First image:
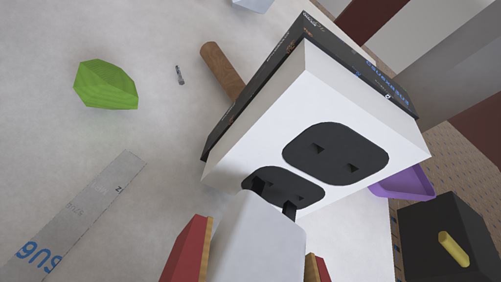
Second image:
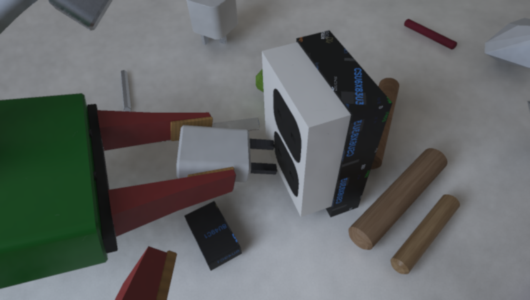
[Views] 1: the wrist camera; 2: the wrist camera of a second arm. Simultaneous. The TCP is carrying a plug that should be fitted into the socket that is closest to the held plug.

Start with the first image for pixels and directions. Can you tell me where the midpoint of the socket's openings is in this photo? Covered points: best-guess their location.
(282, 190)
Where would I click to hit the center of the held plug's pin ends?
(274, 192)
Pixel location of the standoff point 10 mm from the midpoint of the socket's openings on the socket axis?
(281, 206)
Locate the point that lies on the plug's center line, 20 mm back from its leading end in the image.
(267, 219)
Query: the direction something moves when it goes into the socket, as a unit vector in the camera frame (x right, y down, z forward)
[0.13, -0.73, 0.67]
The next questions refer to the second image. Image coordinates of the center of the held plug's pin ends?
(275, 156)
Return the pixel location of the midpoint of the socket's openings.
(285, 164)
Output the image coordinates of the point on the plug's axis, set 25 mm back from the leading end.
(239, 154)
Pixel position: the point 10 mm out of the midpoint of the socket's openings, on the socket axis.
(272, 168)
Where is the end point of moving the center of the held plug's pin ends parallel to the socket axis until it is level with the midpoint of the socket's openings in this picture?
(282, 154)
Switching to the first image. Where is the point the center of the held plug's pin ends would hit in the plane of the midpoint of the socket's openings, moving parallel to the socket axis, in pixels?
(275, 184)
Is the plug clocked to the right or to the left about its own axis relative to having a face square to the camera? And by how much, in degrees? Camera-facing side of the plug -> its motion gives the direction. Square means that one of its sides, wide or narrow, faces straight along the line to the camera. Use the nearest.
right, 27°
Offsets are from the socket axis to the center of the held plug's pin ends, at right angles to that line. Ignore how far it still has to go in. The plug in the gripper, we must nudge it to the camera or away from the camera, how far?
Away from the camera, 6 mm.
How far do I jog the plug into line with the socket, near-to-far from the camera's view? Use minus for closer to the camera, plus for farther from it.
+6 mm
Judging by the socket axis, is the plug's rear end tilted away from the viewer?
no
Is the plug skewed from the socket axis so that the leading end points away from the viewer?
yes
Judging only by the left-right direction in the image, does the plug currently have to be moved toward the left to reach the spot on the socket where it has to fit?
No
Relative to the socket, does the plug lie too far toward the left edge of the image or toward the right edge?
It lies too far toward the left edge.
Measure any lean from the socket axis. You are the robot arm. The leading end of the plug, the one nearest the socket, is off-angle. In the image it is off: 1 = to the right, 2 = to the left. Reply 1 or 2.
1
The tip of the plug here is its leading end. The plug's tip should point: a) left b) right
a
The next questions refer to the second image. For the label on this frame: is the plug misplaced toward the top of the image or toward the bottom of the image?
Top
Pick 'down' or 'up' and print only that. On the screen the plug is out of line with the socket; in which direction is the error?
up
